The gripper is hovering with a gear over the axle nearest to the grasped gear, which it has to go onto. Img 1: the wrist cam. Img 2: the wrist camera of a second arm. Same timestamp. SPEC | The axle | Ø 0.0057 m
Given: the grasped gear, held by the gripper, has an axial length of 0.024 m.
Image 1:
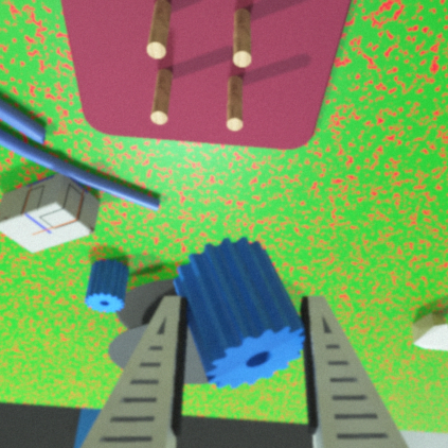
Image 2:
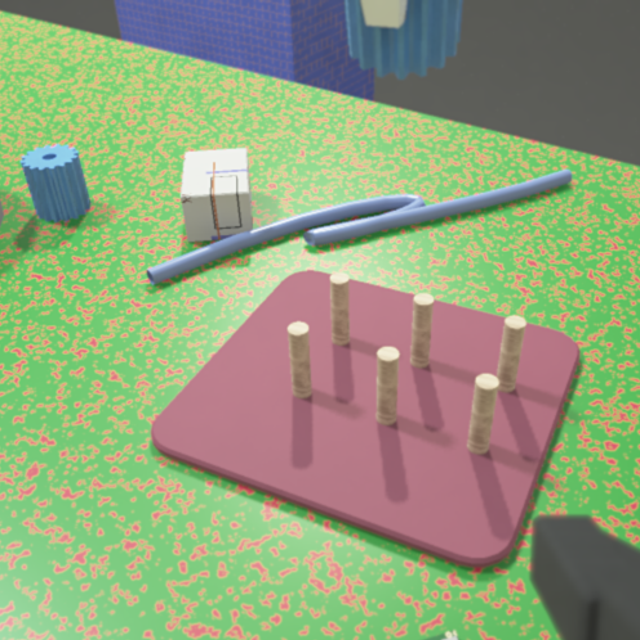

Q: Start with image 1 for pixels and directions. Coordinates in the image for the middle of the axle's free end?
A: (242, 59)
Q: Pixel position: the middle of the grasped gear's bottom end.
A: (221, 270)
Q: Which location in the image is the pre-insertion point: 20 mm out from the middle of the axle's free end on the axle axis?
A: (242, 100)
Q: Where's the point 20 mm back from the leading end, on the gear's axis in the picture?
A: (252, 343)
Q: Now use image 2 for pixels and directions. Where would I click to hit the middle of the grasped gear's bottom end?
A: (403, 41)
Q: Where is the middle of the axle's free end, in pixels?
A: (388, 353)
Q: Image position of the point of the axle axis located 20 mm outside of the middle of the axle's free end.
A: (390, 292)
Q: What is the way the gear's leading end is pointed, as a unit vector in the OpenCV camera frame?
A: [0.08, 0.50, 0.86]
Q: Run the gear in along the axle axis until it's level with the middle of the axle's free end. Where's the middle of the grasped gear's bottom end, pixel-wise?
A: (393, 342)
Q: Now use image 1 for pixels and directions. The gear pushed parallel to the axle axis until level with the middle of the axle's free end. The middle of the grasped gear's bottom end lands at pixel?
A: (227, 59)
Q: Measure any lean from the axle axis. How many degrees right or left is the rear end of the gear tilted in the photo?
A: 20° right.
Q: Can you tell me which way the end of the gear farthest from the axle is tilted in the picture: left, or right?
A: Right
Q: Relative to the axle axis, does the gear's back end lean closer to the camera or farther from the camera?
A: Closer
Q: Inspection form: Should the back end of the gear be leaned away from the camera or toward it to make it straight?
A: The back end should be leaned 4° away from the camera.
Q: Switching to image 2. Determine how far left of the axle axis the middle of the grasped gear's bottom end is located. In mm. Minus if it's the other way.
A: -1
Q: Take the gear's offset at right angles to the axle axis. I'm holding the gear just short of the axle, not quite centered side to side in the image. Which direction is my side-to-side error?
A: Rightward.
